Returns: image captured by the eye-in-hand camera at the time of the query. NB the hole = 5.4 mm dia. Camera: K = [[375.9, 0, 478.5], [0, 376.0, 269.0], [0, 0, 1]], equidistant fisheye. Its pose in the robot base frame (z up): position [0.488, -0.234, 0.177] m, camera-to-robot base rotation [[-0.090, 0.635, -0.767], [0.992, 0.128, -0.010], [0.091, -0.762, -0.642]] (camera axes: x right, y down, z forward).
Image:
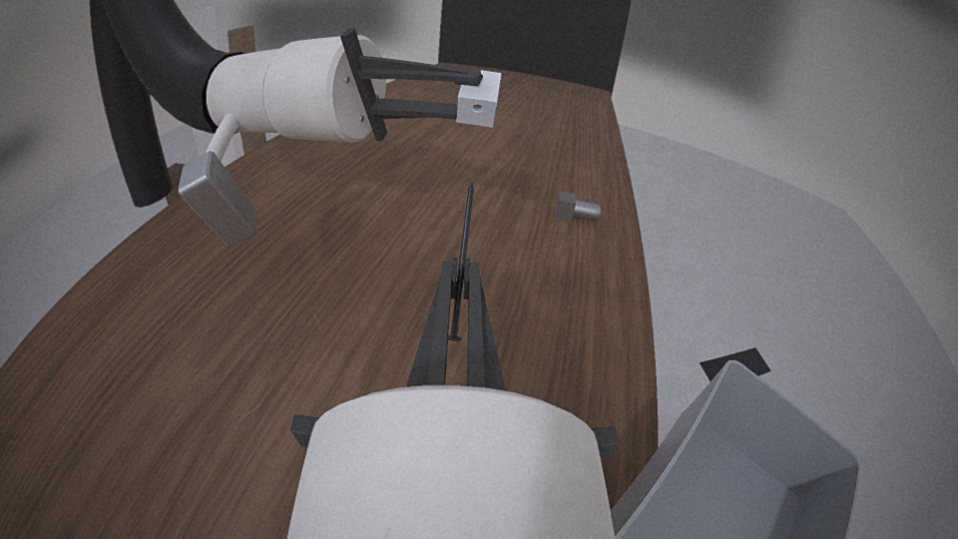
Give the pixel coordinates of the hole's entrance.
(477, 108)
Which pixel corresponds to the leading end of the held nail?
(471, 182)
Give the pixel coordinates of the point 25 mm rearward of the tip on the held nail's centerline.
(466, 227)
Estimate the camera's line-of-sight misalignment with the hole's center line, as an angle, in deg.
40.3
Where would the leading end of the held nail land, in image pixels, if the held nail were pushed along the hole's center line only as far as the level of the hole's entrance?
(485, 106)
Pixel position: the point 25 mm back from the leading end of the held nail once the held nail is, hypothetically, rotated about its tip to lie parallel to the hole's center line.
(464, 225)
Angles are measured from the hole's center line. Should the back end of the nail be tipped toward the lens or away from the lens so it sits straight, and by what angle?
Toward the lens, 3.2°
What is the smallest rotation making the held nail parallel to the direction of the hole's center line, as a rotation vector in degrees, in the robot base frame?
[-1, -3, -2]
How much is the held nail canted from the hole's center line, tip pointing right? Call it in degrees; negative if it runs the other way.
-2.2
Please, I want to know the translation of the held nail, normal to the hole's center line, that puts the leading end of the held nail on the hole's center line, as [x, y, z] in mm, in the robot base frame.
[-0.9, -4.3, -1.9]
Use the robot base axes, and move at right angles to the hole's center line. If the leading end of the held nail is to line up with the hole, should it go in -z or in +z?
-z
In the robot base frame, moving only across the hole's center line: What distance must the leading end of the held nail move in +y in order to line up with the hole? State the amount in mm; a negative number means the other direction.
-4
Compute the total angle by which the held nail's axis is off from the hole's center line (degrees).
3.8
